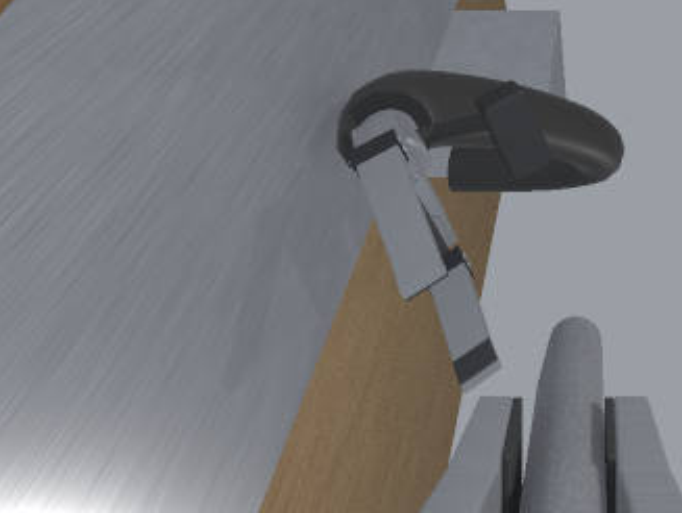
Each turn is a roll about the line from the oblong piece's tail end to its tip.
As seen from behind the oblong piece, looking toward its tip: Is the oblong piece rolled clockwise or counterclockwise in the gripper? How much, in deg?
Clockwise, 15 degrees
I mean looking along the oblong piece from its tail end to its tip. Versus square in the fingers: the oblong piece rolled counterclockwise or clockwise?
Clockwise
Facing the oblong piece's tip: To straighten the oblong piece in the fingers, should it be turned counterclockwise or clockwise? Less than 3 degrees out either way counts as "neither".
Clockwise
